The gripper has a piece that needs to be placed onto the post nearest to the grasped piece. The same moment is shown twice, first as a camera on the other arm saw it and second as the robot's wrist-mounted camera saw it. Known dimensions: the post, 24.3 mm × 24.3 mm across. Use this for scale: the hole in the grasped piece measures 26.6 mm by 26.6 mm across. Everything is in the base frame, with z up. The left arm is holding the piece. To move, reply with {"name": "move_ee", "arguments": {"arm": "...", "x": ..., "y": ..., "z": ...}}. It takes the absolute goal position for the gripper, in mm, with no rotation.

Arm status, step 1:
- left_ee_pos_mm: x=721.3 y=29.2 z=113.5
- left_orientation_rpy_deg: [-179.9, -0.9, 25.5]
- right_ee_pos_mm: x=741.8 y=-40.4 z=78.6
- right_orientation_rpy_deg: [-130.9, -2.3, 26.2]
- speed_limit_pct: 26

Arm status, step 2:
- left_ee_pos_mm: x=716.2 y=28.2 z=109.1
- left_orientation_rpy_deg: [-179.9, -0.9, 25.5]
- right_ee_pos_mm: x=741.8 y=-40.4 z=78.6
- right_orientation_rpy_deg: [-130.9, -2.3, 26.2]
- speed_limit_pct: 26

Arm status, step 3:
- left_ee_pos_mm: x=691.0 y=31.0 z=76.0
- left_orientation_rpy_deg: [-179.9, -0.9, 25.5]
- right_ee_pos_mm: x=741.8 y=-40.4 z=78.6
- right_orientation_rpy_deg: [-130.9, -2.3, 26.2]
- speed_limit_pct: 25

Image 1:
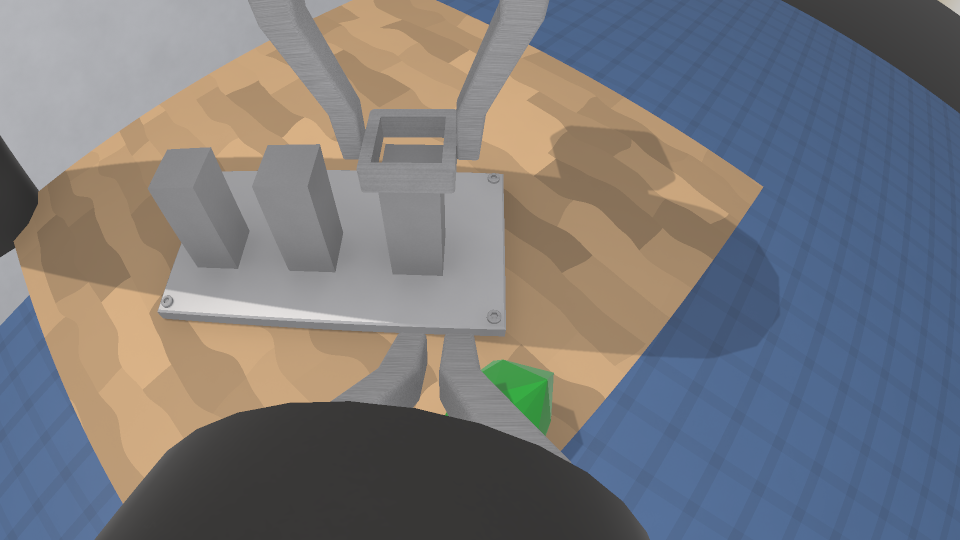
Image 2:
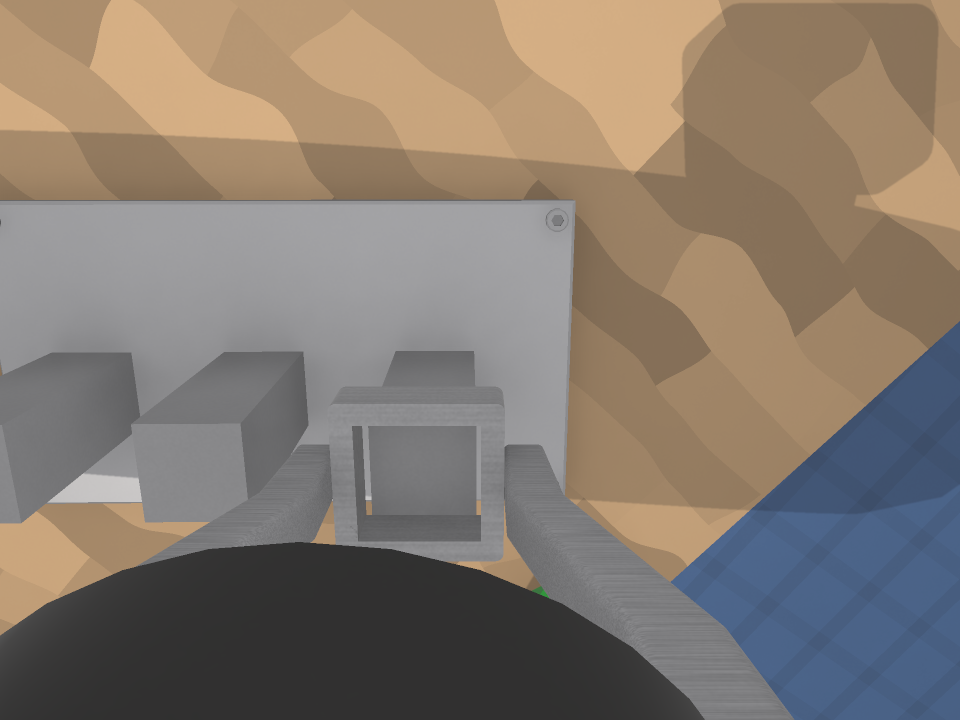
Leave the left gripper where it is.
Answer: {"name": "move_ee", "arguments": {"arm": "left", "x": 691.0, "y": 31.0, "z": 76.0}}

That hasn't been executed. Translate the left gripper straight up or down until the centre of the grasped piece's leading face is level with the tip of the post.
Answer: {"name": "move_ee", "arguments": {"arm": "left", "x": 691.0, "y": 31.0, "z": 75.5}}

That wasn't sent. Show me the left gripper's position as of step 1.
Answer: x=721.3 y=29.2 z=113.5
